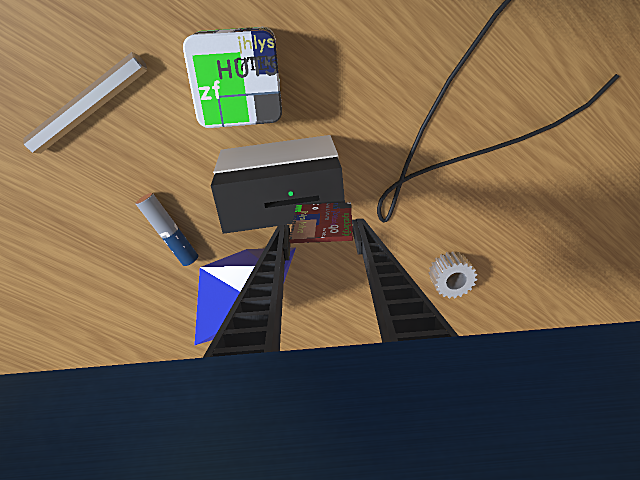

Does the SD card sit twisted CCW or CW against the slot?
It sits twisted 2.1° CW.
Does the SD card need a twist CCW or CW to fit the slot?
It needs a 2.1° twist CCW.
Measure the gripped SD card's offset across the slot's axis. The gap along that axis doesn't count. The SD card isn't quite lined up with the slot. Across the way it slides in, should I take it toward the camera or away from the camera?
toward
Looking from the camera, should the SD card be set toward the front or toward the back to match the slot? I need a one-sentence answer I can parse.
It should be set toward the front.
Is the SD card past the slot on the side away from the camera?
Yes
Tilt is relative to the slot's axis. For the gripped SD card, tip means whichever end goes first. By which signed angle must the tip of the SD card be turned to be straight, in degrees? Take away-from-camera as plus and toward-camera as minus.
-2.1°
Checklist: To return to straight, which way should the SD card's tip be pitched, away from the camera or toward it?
The tip should be pitched 2.1° toward the camera.
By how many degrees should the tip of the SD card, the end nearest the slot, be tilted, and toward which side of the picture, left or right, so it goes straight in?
7.5° to the left
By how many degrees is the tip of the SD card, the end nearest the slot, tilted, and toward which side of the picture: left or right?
7.5° to the right
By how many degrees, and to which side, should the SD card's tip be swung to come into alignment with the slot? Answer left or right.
7.5 degrees, left
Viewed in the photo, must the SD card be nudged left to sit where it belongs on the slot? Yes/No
Yes
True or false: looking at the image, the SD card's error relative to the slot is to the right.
True
